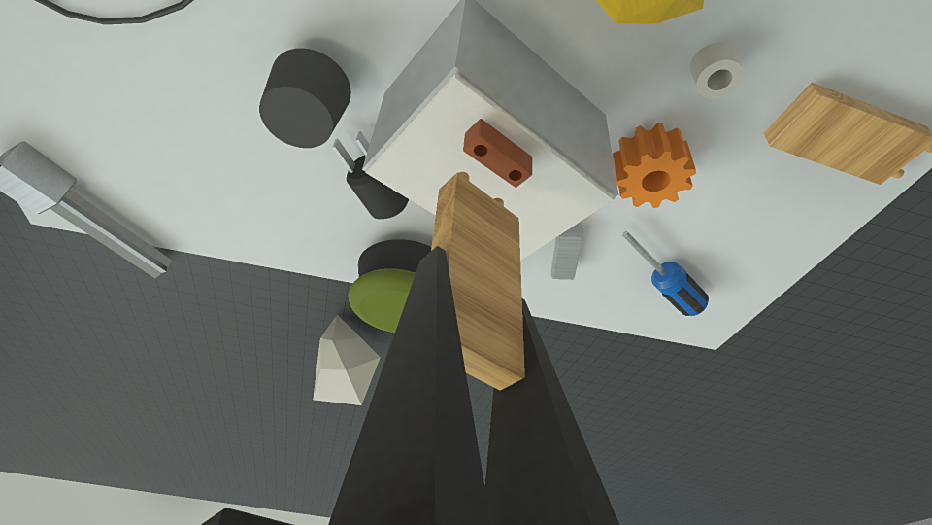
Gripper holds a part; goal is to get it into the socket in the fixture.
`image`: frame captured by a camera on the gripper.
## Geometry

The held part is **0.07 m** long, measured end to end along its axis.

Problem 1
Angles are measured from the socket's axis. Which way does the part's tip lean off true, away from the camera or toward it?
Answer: Away

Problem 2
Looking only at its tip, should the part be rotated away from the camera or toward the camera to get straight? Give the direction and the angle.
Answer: Toward the camera, 4°

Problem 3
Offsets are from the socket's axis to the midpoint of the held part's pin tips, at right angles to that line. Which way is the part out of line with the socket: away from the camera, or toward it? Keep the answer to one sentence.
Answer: It is out of line away from the camera.

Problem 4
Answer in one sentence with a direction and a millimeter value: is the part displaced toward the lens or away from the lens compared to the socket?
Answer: It is displaced 5.0 mm away from the lens.

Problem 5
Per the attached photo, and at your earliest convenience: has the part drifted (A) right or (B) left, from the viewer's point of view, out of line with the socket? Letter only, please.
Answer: B
